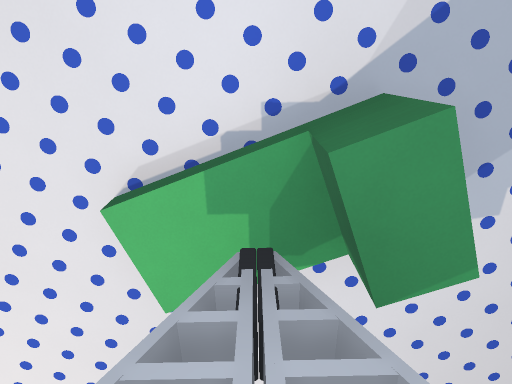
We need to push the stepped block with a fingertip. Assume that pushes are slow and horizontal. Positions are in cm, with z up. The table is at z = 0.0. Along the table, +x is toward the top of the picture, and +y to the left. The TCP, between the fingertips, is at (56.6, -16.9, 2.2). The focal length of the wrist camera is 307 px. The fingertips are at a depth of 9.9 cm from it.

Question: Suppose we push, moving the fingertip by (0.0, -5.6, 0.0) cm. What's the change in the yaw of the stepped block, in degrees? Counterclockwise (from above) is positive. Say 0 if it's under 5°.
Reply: 29

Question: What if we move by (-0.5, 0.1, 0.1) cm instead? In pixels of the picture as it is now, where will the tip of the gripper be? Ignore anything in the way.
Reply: (255, 287)

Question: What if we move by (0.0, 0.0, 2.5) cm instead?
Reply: (258, 334)
